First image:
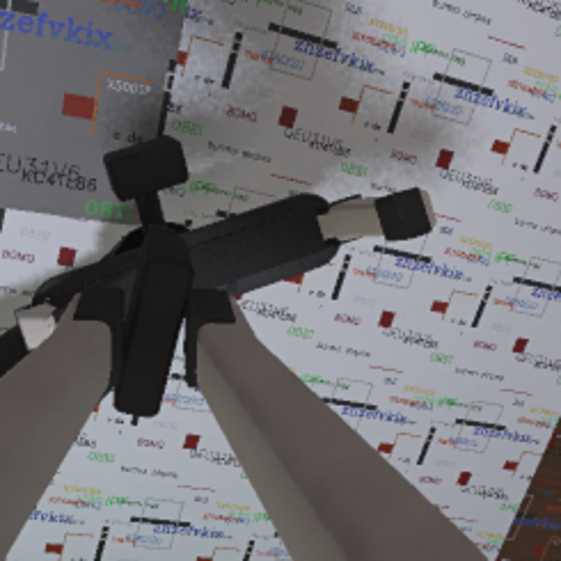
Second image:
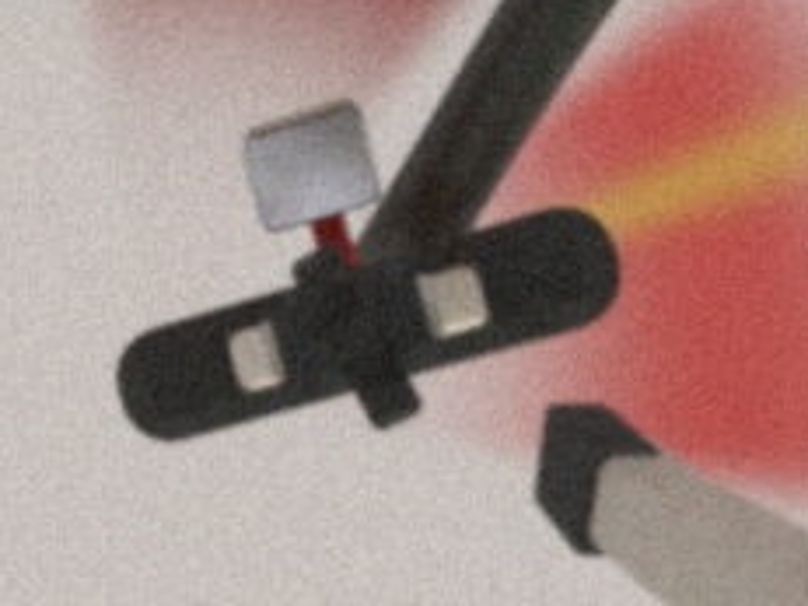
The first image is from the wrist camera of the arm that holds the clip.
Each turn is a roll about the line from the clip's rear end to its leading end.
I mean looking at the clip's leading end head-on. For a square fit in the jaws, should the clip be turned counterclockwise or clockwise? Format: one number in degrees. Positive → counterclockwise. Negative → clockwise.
-11.9
